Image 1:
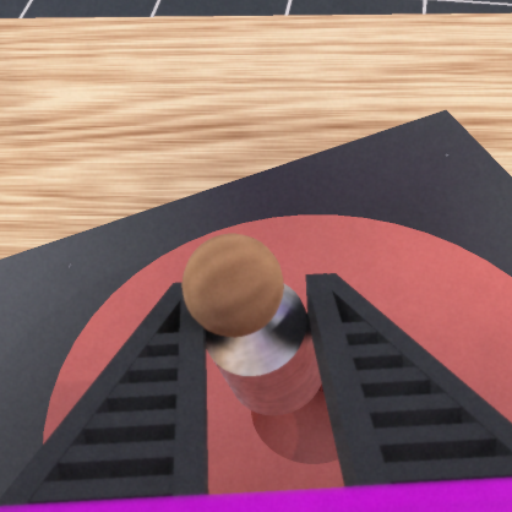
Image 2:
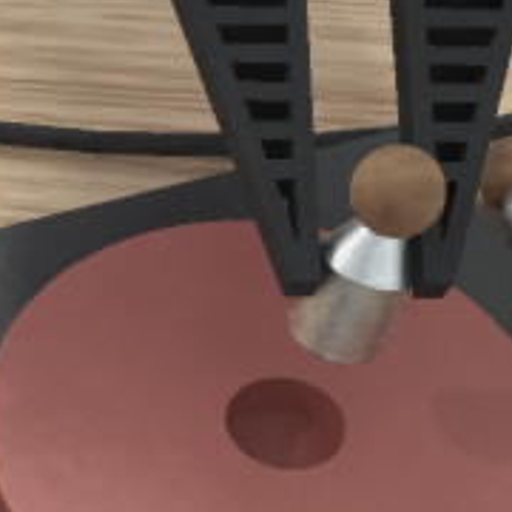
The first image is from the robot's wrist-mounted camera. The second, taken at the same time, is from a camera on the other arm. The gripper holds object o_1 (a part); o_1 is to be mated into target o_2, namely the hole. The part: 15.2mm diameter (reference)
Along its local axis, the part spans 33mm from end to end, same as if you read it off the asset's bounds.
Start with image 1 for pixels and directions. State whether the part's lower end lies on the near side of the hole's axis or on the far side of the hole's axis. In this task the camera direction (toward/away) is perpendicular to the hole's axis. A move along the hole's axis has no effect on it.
near side

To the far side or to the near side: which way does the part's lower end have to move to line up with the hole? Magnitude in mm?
4.0 mm to the far side

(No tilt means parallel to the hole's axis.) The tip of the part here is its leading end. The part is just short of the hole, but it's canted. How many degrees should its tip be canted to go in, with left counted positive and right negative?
+12.0°

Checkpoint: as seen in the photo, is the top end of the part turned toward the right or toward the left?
left

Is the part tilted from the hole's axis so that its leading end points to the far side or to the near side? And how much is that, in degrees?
12.2° to the far side
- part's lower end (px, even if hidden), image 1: (277, 368)
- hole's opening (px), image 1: (310, 410)
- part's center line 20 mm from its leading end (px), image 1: (245, 307)
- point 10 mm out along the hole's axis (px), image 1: (310, 373)
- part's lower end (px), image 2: (332, 337)
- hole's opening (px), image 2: (285, 422)
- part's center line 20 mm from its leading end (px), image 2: (380, 230)
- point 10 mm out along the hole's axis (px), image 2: (293, 381)
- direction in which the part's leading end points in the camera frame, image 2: [-0.24, 0.79, 0.57]
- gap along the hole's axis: 16.5 mm
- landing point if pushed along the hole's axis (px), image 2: (317, 406)
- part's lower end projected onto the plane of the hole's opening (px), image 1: (278, 430)
